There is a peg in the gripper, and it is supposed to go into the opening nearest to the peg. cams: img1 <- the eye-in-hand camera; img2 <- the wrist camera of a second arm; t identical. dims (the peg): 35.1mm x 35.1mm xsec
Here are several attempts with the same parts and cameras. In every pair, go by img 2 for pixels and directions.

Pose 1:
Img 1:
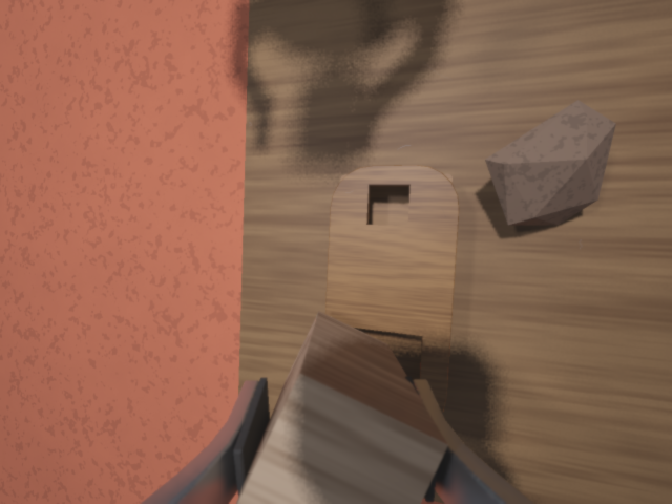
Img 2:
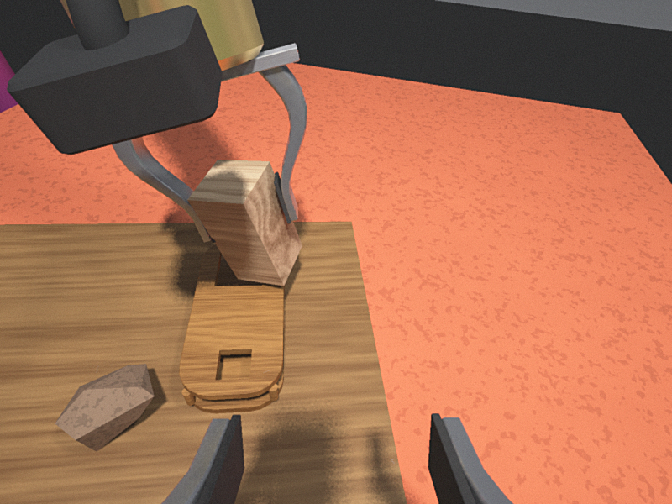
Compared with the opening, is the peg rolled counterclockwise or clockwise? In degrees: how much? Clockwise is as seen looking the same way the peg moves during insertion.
clockwise, 22°
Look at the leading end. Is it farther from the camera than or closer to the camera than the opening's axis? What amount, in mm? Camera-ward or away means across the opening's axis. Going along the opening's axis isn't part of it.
closer, 6.0 mm
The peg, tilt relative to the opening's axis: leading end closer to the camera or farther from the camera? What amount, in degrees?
farther, 1°
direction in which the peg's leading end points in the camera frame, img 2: [0.19, 0.64, 0.74]

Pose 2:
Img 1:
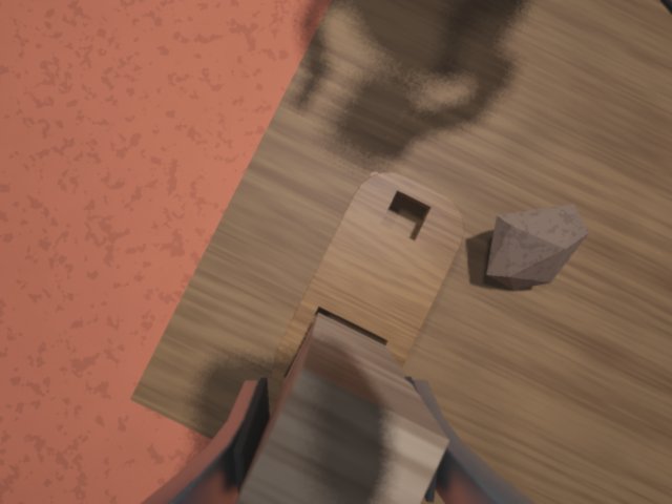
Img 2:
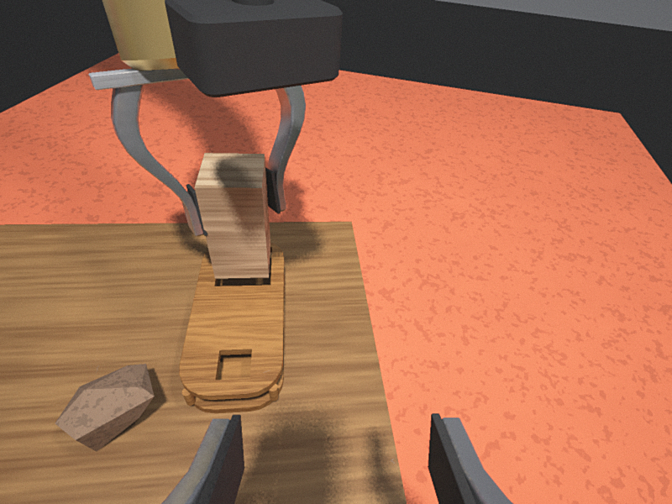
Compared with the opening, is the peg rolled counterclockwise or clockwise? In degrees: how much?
0°
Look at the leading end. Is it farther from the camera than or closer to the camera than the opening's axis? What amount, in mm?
farther, 0.9 mm
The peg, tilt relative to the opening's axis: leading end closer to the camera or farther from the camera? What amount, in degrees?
0°
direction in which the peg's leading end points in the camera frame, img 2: [-0.07, 0.71, 0.70]

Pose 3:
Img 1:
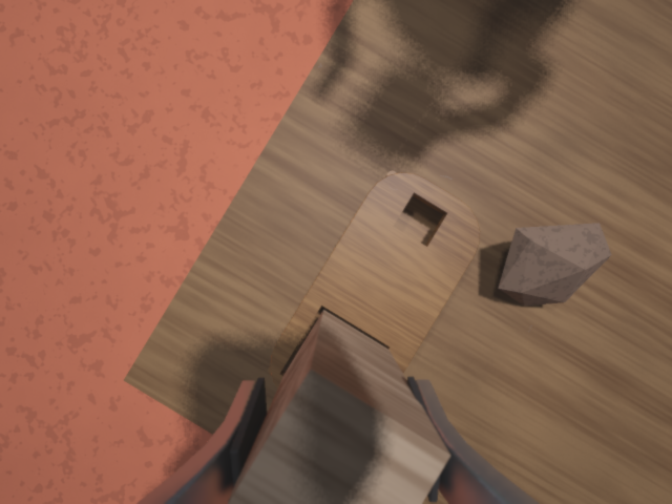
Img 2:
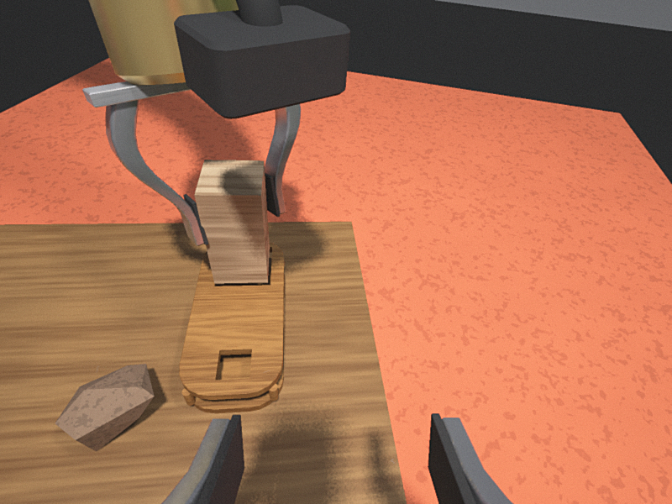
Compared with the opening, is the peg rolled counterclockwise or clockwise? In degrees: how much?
0°
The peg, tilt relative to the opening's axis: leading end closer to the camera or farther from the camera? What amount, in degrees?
0°
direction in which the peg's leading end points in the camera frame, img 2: [-0.07, 0.71, 0.70]

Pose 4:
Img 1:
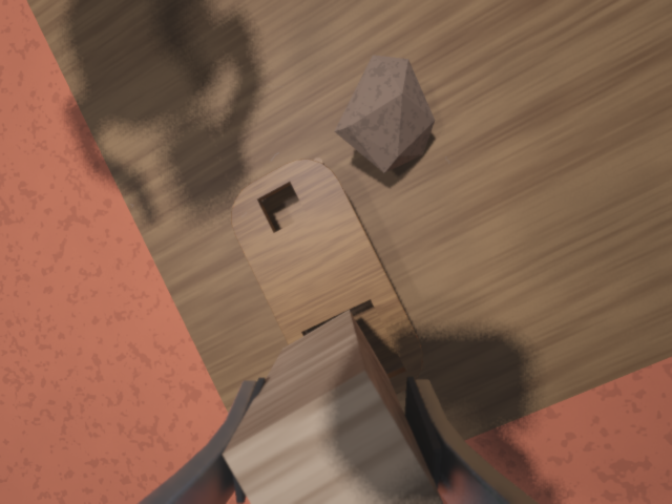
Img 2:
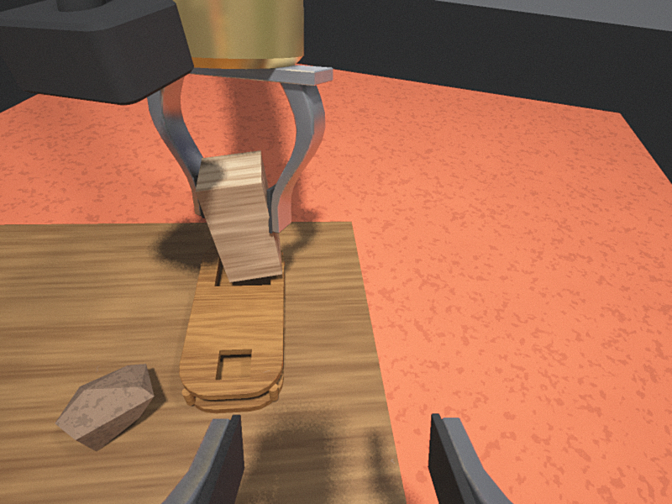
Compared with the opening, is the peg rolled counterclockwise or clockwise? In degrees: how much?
counterclockwise, 4°
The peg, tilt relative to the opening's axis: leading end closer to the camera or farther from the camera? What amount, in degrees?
closer, 2°
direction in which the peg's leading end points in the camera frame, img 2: [0.06, 0.72, 0.70]

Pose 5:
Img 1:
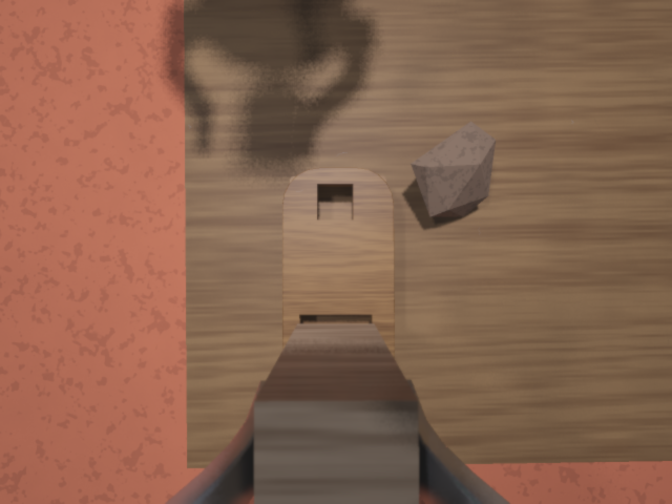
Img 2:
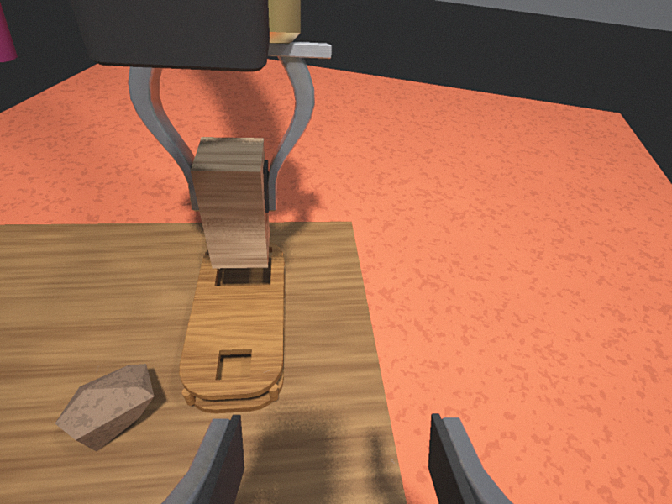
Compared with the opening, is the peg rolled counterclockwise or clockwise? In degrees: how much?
0°
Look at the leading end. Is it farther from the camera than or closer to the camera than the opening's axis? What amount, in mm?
0.0 mm
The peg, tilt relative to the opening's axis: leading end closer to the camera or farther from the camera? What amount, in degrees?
0°
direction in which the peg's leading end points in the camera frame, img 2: [-0.07, 0.71, 0.70]

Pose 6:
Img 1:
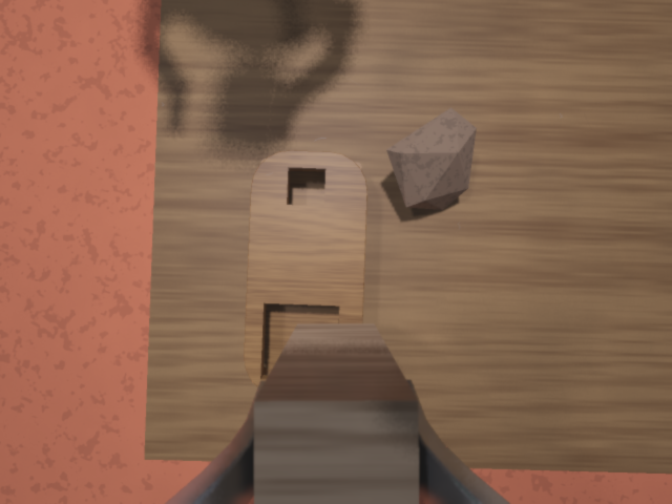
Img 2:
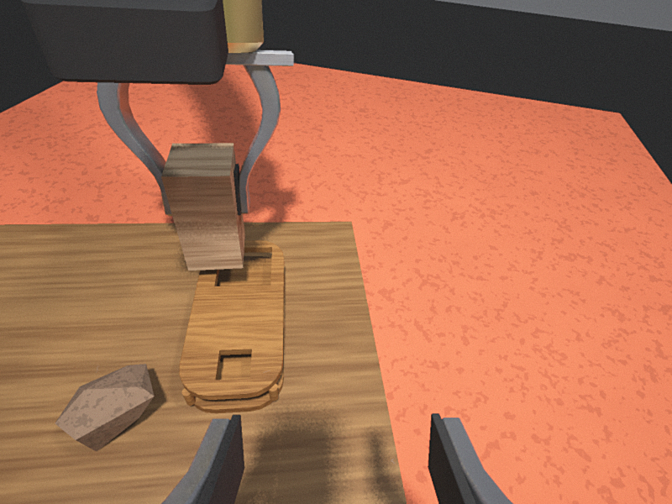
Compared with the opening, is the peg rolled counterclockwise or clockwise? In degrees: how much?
counterclockwise, 2°
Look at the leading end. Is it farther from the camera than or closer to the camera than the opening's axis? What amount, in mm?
farther, 9.2 mm
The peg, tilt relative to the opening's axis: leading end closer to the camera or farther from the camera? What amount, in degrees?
0°
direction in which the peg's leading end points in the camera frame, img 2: [-0.07, 0.71, 0.70]
